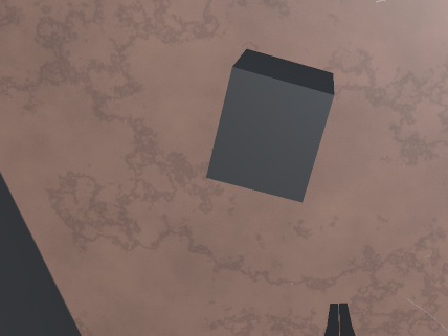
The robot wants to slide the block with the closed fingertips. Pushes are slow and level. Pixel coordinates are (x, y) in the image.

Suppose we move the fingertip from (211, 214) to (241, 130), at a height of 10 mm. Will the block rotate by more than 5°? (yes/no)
yes
